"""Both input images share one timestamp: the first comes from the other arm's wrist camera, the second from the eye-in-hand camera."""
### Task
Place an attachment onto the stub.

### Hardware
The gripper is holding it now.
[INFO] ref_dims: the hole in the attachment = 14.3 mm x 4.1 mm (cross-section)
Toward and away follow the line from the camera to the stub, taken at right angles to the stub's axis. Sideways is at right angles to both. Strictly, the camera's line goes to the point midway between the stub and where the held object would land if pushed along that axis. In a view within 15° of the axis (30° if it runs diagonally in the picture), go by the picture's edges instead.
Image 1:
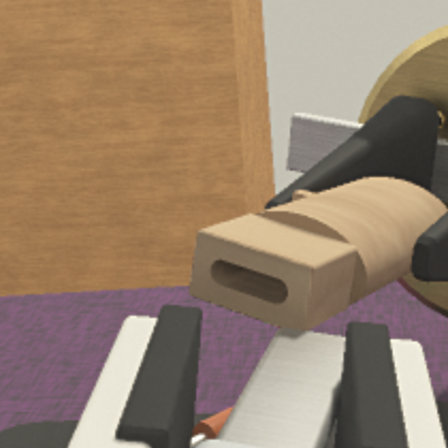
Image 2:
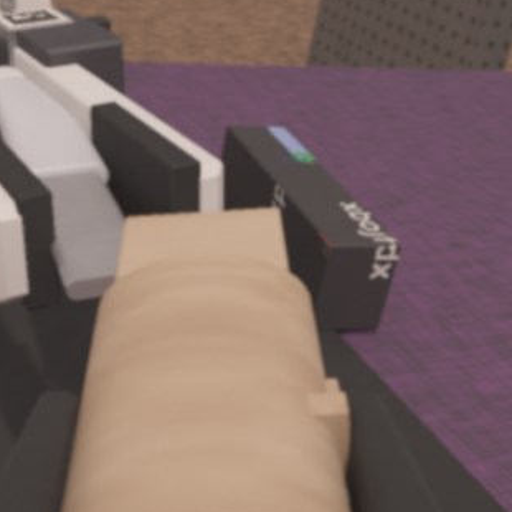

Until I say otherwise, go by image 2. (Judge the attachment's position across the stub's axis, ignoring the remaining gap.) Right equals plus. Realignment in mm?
-13.9 mm
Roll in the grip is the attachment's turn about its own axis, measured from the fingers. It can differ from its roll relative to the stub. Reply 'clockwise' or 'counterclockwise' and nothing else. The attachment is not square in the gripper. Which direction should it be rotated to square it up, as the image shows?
clockwise
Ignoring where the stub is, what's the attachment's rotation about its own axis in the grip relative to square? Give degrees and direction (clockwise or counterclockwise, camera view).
4° counterclockwise
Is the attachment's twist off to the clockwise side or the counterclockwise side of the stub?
counterclockwise
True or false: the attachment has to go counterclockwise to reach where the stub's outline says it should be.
False.
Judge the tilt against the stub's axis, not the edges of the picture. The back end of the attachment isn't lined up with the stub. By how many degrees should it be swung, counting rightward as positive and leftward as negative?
+17°
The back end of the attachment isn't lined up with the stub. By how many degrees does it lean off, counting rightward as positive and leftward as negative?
-17°
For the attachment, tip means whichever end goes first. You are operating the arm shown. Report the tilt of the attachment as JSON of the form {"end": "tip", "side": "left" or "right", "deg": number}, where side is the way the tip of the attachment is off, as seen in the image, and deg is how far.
{"end": "tip", "side": "right", "deg": 17}
